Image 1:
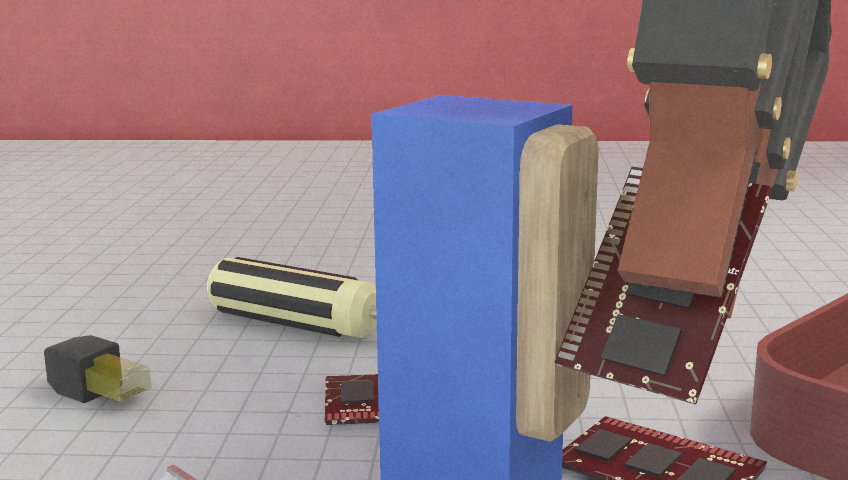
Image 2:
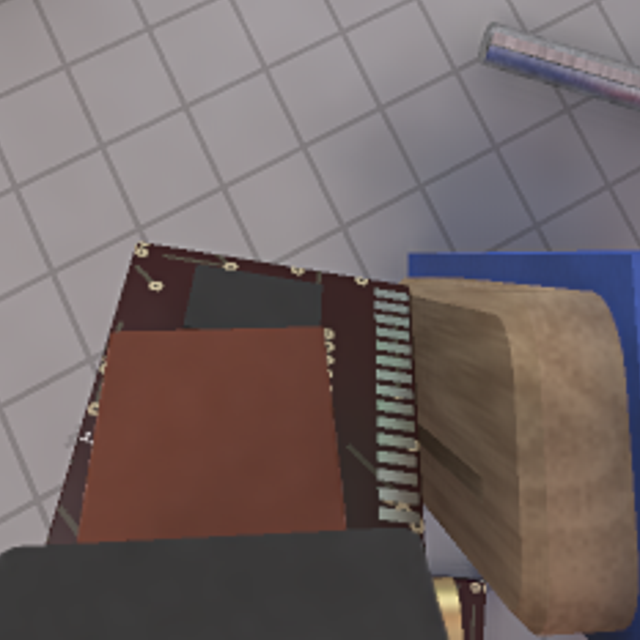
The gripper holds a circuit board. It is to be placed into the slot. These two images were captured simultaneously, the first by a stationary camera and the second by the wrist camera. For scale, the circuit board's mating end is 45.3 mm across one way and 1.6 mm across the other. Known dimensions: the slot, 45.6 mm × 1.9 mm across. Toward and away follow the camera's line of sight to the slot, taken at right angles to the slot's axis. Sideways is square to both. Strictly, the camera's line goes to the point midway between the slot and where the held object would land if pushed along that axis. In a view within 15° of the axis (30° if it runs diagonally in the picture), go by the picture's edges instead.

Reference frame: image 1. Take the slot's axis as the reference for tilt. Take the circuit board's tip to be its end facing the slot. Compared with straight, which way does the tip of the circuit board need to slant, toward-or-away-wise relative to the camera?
Toward the camera
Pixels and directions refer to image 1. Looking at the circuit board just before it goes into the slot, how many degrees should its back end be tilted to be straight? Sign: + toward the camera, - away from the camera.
-9°
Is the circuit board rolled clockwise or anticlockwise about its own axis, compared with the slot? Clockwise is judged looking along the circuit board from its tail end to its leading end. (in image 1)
Clockwise
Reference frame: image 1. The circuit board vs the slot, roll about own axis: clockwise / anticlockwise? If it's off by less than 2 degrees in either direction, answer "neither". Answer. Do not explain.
Clockwise
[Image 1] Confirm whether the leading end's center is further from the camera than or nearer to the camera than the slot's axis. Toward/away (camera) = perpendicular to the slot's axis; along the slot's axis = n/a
Nearer
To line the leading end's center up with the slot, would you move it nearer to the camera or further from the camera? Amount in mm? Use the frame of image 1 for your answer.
2.8 mm further
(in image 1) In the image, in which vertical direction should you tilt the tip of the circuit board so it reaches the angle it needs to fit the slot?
Down
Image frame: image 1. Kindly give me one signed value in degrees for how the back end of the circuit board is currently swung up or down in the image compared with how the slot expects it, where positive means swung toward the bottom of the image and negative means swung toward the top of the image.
+3°
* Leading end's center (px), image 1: [594, 263]
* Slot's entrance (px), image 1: [582, 297]
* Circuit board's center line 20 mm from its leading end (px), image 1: [683, 282]
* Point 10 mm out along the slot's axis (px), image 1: [627, 304]
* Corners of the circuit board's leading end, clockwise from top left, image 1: [630, 167], [633, 171], [557, 363], [554, 360]
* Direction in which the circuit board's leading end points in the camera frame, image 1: [-0.77, -0.17, 0.62]
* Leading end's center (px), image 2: [418, 456]
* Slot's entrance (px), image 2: [429, 443]
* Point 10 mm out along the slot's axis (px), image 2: [329, 447]
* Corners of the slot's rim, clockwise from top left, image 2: [394, 402], [482, 477], [483, 504], [395, 419]
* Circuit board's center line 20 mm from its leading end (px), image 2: [203, 424]
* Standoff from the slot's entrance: 2.6 mm
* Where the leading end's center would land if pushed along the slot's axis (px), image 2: [445, 455]
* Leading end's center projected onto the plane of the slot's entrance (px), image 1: [583, 261]
